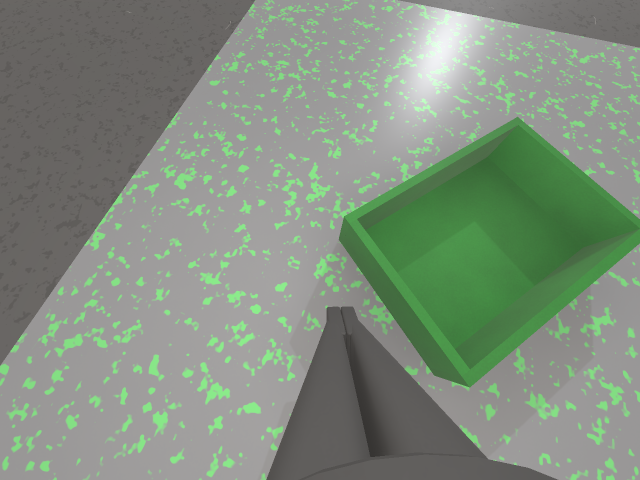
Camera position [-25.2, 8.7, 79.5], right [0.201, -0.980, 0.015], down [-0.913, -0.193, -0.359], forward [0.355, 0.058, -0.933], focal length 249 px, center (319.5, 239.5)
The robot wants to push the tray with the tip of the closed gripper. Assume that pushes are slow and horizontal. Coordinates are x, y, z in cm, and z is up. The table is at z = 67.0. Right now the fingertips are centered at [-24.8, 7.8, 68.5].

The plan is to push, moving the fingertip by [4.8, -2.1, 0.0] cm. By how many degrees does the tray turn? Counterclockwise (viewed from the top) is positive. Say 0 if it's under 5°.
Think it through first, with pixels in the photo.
The push goes from [340, 330] to [399, 235].
In the photo, it goes mostly up.
The center of mass is at [474, 239]. Projected to the push's height, it's at [480, 234].
The push's line passes left of the center of mass.
Pushing up, left of the center of mass, turns it clockwise.
Answer: -18

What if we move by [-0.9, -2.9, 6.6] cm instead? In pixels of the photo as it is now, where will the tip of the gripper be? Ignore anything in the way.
[558, 423]

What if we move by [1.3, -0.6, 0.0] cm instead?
[359, 302]

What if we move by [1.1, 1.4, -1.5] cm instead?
[314, 300]
